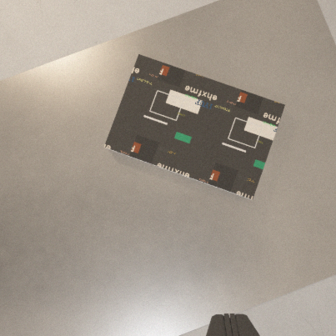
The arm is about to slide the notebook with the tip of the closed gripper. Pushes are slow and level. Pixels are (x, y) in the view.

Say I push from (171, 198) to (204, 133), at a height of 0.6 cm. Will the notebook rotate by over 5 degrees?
Yes.

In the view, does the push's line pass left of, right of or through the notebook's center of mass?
Right of it

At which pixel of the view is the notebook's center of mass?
(194, 127)

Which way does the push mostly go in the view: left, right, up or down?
up
